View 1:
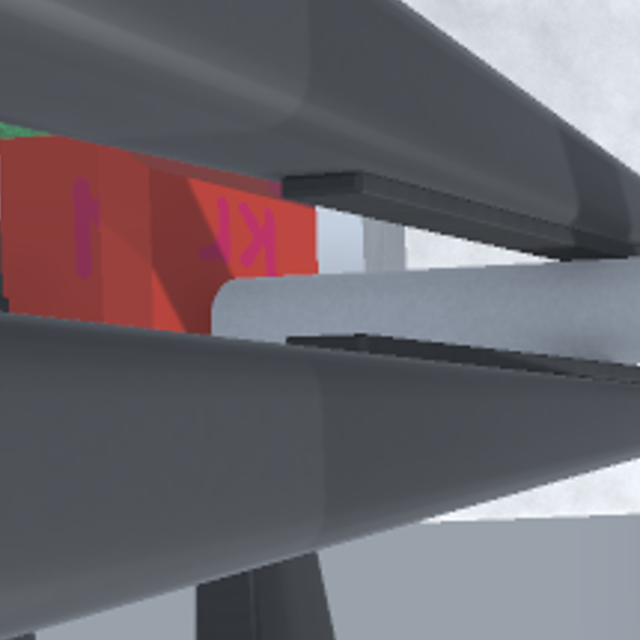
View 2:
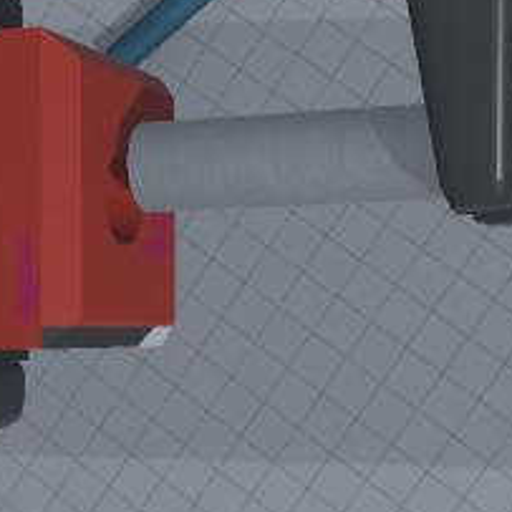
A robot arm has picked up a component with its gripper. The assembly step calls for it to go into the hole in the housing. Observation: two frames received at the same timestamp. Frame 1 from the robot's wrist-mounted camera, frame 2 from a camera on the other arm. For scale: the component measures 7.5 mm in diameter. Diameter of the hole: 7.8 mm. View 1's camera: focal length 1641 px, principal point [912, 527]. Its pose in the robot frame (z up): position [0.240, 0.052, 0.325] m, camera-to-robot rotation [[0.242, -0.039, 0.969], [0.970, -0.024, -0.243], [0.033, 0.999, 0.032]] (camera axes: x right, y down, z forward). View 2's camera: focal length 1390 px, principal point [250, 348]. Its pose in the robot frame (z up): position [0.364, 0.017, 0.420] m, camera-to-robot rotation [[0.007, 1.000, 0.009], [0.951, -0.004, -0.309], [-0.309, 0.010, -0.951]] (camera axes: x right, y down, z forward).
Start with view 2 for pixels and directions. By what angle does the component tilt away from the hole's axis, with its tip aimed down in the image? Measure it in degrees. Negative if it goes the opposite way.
1

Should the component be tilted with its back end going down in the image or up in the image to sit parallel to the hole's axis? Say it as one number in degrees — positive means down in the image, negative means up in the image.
1

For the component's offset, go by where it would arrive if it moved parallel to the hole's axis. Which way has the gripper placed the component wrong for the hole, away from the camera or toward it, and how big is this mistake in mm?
Away from the camera, 0.6 mm.

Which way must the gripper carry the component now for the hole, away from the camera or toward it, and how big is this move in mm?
Toward the camera, 0.6 mm.

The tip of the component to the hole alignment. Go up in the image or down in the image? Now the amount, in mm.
down, 2.5 mm

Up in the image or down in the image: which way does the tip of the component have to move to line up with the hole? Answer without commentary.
down
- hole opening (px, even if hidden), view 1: [243, 335]
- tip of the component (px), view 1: [243, 328]
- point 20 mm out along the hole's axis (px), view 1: [477, 326]
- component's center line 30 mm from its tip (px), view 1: [607, 312]
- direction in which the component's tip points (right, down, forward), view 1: [-0.97, 0.01, 0.25]
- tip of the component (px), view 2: [146, 167]
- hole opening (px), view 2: [124, 199]
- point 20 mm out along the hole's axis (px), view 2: [355, 190]
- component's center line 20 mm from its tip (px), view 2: [379, 154]
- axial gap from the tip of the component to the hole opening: 1.9 mm
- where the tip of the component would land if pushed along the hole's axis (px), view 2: [125, 168]
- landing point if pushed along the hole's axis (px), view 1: [222, 329]

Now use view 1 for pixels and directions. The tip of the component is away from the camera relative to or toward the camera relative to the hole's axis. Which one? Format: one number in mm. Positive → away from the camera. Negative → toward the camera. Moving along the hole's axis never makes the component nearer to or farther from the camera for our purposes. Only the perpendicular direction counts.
-2.5

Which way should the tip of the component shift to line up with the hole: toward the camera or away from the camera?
away
